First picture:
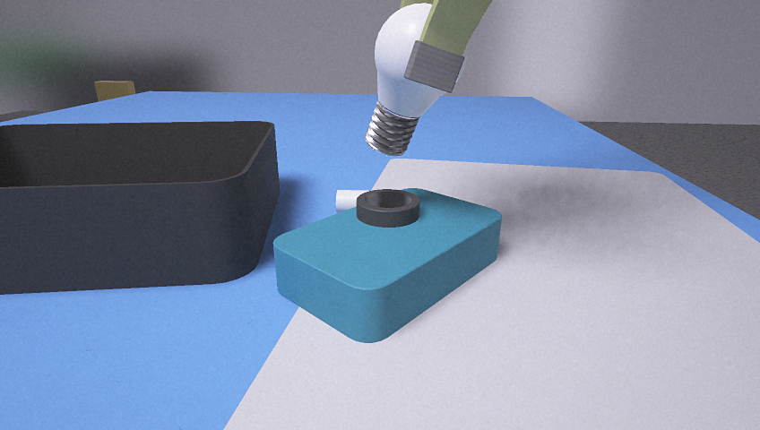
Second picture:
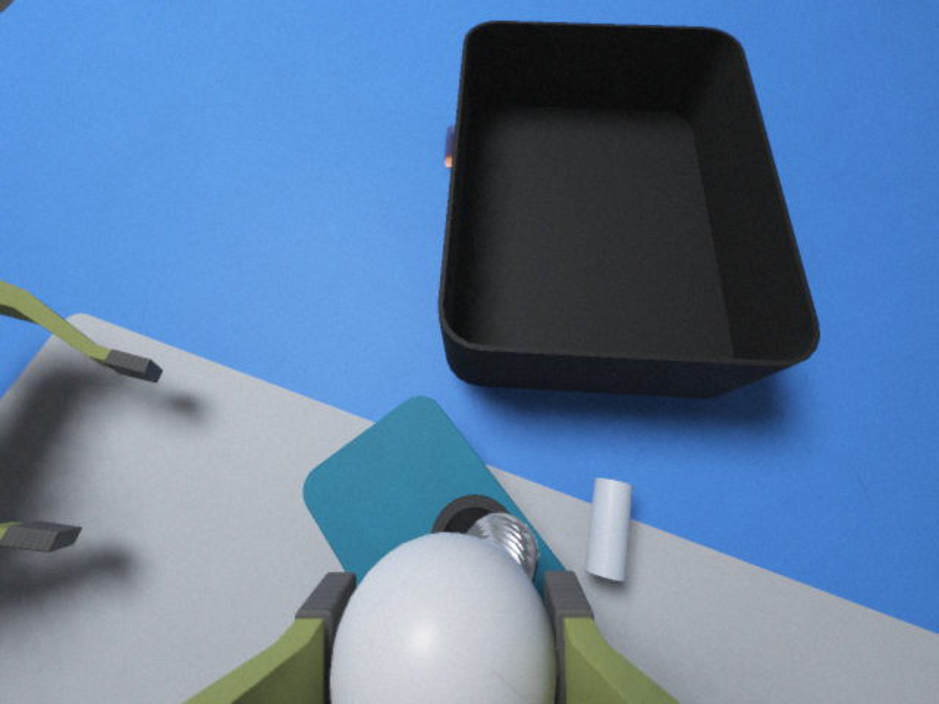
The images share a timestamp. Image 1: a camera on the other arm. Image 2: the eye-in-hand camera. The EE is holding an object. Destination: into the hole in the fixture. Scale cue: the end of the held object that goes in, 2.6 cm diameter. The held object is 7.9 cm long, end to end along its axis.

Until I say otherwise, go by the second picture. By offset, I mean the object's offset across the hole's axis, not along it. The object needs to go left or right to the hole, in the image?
Left

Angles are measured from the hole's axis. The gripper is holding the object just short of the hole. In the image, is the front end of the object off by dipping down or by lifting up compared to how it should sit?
up

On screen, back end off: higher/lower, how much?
Lower, 16°

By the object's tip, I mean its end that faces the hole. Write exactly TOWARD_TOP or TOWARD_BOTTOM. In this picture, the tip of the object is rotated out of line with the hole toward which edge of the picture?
TOWARD_TOP

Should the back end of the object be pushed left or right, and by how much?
Right, 17°
